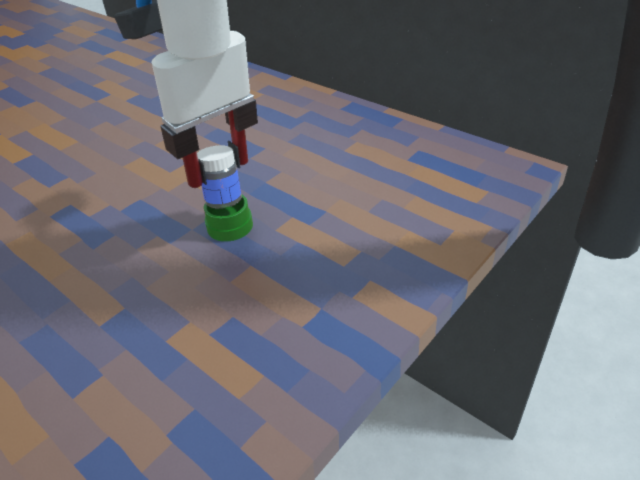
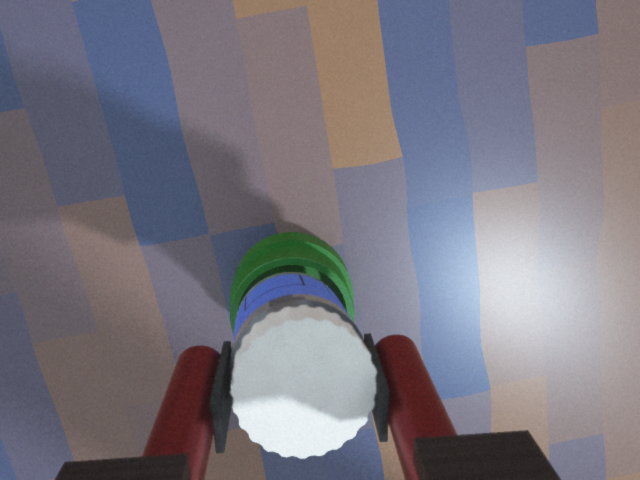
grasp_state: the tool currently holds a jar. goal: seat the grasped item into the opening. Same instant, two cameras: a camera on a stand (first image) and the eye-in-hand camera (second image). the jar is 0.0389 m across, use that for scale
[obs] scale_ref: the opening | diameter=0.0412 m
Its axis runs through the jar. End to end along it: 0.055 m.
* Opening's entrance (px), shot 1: [225, 204]
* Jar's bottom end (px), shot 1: [223, 200]
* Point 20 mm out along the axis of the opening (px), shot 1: [222, 189]
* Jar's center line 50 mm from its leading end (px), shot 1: [215, 157]
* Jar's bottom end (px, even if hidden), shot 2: [289, 323]
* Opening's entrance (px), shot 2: [292, 317]
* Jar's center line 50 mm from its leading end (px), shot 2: [303, 381]
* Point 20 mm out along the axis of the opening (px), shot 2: [293, 341]
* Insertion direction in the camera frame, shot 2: [-0.07, -0.25, 0.97]
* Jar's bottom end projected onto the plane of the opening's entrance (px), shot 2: [289, 316]
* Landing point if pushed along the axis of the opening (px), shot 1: [224, 204]

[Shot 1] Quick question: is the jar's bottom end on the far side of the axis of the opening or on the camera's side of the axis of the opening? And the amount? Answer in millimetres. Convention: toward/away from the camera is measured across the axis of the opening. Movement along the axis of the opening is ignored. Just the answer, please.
0 mm

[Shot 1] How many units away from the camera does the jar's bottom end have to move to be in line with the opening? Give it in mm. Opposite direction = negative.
0

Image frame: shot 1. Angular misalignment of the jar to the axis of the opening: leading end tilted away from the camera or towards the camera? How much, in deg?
Towards, 8°

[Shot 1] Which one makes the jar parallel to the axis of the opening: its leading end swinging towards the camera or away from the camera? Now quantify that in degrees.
Away, 8°
